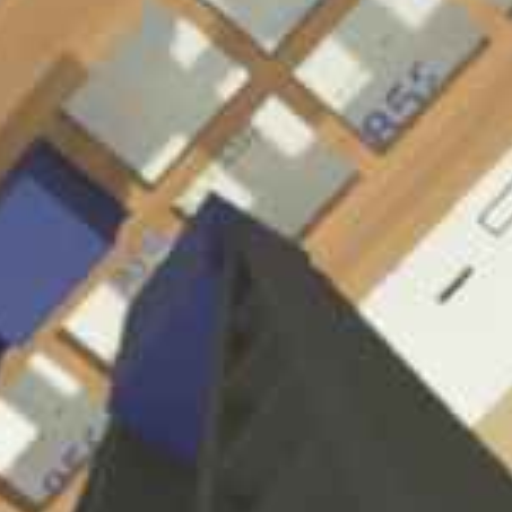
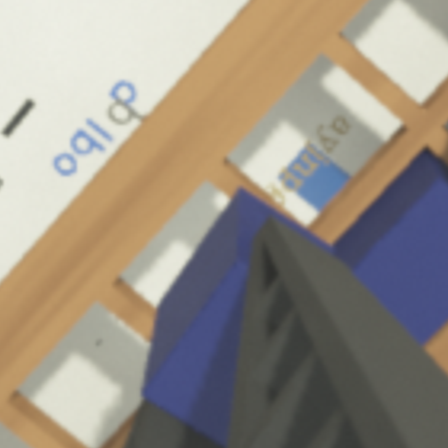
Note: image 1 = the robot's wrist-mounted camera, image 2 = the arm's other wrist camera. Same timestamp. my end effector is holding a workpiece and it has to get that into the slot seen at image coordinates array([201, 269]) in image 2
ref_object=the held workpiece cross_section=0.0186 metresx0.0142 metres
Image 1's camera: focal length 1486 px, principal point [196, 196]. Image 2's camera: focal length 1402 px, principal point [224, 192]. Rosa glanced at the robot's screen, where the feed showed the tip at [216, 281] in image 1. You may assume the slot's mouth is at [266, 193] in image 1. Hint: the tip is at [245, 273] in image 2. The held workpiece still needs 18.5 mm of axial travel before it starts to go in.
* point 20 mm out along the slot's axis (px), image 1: [269, 242]
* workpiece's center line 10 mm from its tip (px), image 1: [215, 310]
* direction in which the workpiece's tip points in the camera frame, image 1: [0.02, -0.27, 0.96]
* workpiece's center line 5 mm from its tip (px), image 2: [244, 287]
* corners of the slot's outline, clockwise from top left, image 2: [206, 179], [293, 253], [196, 355], [110, 285]
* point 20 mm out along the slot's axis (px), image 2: [196, 318]
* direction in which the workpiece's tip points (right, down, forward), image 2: [0.02, -0.27, 0.96]
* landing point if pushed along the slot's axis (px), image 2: [245, 232]
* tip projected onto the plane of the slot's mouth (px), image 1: [218, 233]

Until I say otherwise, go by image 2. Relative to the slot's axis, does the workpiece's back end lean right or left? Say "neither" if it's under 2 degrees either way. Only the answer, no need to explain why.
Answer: neither

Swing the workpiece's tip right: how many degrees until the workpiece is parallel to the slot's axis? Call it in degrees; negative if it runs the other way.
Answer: -0.2

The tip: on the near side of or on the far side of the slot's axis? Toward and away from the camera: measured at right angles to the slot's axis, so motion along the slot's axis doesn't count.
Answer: near side

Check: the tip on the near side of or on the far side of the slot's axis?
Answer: near side

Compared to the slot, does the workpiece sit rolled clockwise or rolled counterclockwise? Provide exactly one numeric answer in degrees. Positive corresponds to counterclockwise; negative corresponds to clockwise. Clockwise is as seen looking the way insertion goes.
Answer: +7.4

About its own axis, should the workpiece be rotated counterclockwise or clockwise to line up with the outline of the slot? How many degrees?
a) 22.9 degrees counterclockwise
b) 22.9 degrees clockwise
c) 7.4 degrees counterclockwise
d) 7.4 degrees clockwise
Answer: d

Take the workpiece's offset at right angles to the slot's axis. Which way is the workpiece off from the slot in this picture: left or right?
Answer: right

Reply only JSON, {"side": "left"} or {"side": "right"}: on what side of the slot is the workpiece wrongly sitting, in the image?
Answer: {"side": "right"}
